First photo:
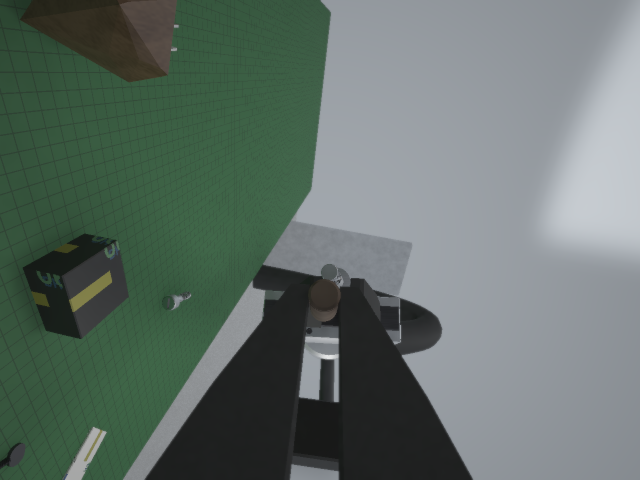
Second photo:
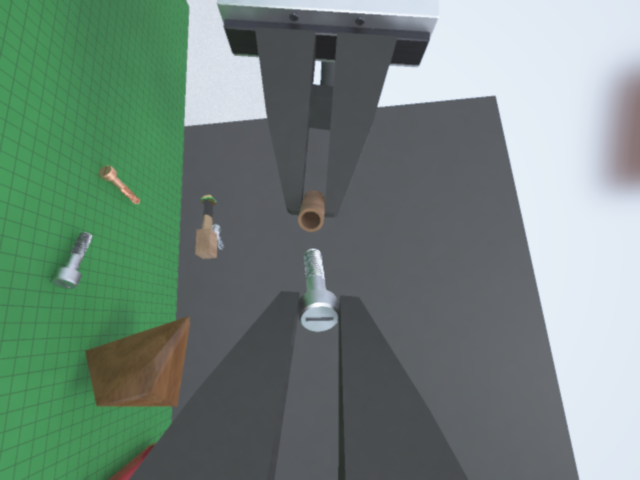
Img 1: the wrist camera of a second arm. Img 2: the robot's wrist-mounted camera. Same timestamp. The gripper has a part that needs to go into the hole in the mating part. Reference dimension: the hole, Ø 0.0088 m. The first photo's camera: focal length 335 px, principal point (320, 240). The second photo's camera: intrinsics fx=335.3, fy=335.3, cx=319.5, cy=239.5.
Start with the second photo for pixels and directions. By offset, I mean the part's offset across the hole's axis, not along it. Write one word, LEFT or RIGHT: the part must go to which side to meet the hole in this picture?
LEFT

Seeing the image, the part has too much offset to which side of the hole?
The right

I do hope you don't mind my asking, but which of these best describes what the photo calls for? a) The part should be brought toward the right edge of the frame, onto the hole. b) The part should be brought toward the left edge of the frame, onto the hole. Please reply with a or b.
b

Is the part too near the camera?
No

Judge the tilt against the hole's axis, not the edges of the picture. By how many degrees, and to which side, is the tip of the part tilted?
8° to the left

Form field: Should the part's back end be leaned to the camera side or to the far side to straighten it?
The back end should be leaned 7° to the camera side.
